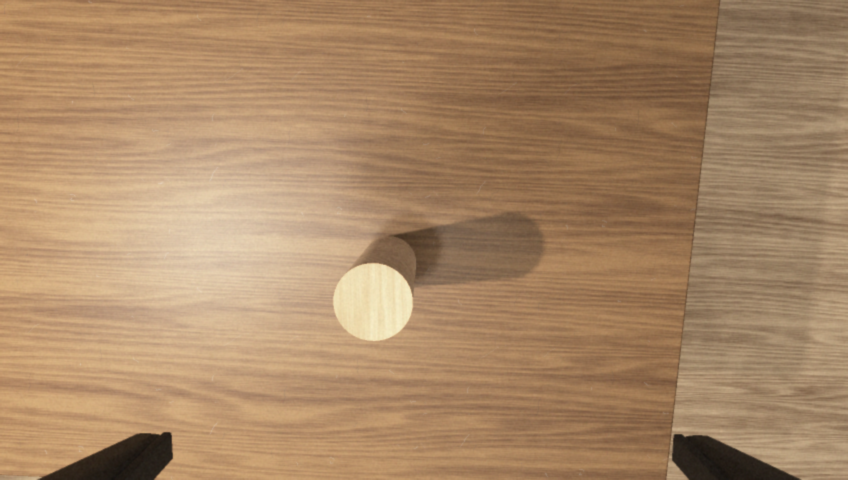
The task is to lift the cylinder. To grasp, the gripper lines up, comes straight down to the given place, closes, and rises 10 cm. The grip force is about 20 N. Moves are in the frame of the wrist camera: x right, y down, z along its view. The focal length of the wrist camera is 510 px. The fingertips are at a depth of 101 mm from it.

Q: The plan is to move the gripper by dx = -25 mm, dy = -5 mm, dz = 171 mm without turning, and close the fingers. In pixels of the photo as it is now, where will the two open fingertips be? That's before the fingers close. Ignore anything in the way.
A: [283, 306] and [468, 307]

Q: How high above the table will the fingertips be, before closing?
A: 100 mm

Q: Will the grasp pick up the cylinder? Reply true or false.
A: true

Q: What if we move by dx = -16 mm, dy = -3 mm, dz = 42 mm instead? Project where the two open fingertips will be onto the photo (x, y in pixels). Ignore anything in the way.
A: [188, 374] and [541, 376]

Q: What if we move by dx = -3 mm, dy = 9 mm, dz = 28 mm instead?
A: [213, 436] and [604, 437]

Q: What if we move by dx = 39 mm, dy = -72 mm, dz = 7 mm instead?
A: [374, 95] and [838, 97]

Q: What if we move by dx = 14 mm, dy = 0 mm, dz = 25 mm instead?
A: [279, 404] and [679, 406]
